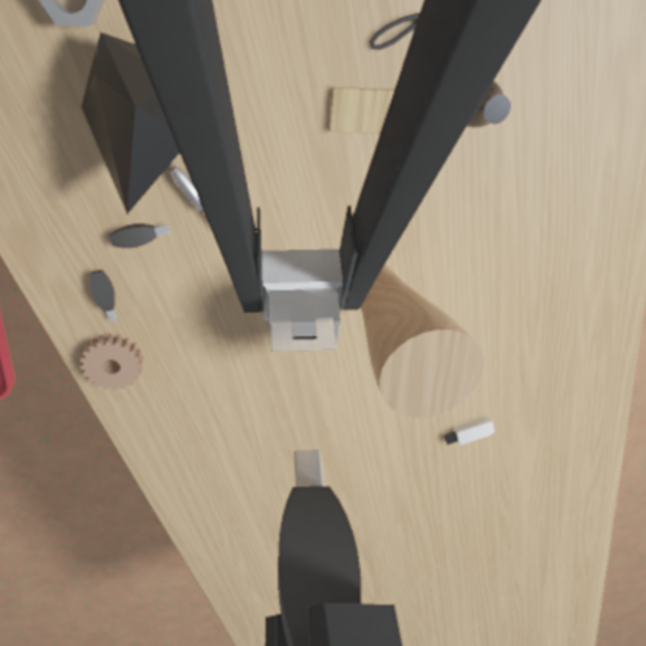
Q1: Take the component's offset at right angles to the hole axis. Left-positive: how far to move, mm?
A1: -1.4 mm

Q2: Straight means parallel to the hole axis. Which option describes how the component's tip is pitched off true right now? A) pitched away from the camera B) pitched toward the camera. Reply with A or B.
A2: A

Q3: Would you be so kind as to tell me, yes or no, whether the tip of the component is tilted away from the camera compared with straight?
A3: Yes
